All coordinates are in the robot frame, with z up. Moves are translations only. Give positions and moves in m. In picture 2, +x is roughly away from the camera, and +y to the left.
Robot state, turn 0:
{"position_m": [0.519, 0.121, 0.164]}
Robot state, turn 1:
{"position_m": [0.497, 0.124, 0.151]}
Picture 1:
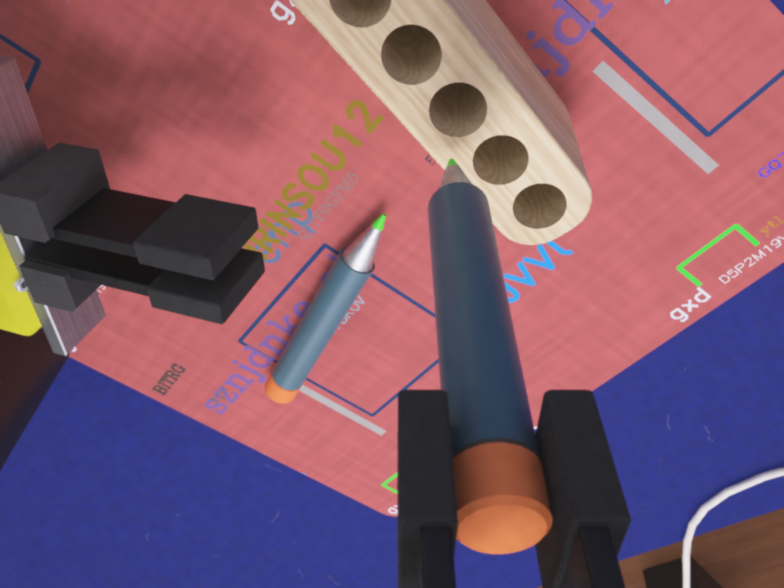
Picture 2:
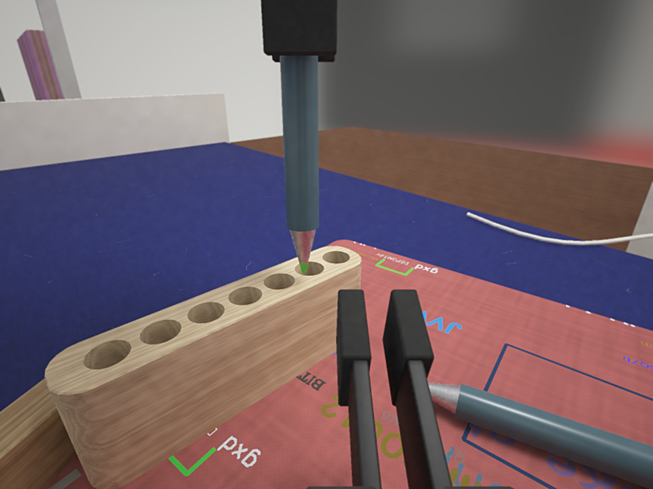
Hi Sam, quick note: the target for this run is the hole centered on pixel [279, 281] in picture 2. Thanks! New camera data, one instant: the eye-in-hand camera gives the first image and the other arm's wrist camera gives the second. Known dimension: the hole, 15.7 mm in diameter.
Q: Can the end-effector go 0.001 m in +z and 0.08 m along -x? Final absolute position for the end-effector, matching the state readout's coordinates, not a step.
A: [0.417, 0.124, 0.152]
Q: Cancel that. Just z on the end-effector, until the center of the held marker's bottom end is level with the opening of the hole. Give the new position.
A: [0.497, 0.124, 0.146]
